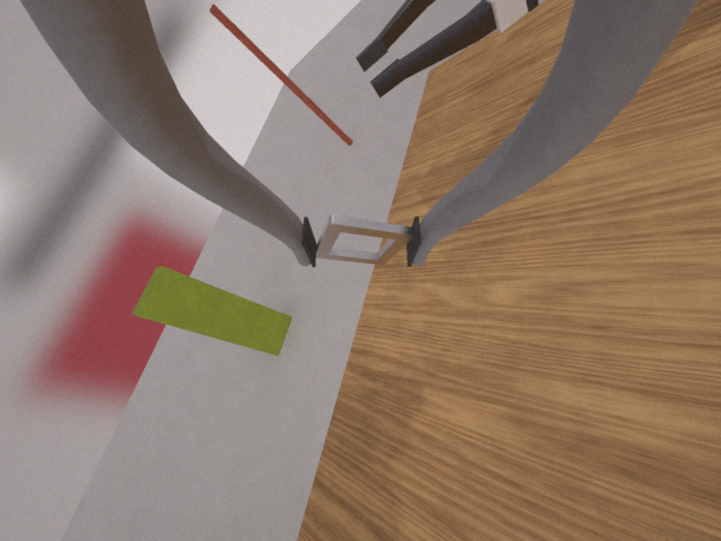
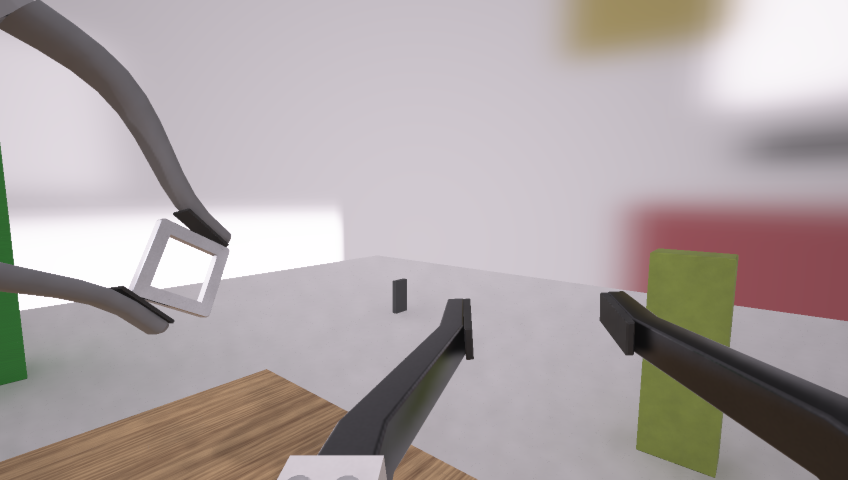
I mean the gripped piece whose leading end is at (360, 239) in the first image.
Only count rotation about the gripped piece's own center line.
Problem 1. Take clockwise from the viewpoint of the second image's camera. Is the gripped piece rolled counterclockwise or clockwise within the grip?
counterclockwise
